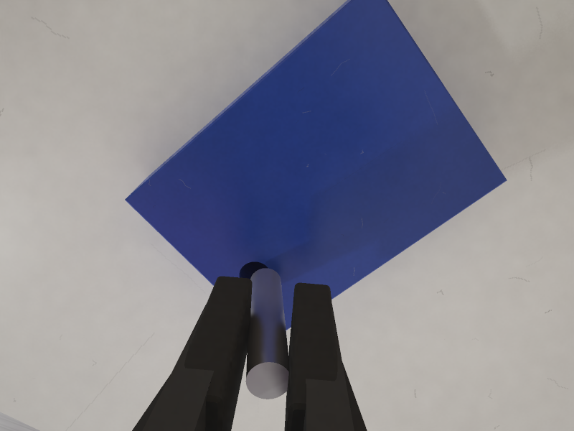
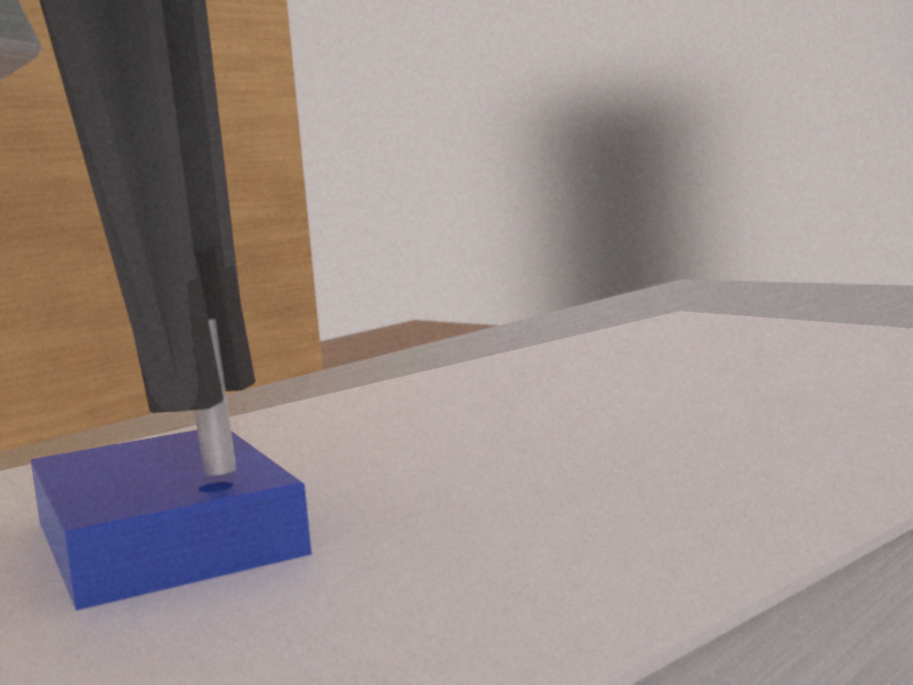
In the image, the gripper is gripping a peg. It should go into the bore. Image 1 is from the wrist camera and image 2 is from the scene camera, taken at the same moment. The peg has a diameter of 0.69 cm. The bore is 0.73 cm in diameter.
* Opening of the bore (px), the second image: (215, 487)
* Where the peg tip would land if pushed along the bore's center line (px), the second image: (221, 483)
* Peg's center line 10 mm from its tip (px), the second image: (213, 425)

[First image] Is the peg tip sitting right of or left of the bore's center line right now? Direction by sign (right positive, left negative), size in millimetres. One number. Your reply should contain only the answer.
2.5
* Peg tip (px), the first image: (265, 282)
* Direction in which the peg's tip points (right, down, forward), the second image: [0.12, 0.99, 0.09]
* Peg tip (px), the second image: (220, 471)
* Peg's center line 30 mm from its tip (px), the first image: (268, 371)

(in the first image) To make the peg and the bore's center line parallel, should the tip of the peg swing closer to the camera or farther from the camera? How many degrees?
Closer, 4°

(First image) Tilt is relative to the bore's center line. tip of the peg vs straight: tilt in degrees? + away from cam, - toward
+4°
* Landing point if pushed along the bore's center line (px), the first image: (266, 276)
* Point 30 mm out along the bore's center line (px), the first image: (242, 368)
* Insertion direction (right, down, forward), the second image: [0.07, 0.98, 0.17]
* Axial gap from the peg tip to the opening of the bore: 2.6 mm
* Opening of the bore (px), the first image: (255, 275)
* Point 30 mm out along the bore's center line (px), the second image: (199, 347)

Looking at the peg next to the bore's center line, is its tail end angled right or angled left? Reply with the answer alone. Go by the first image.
Right
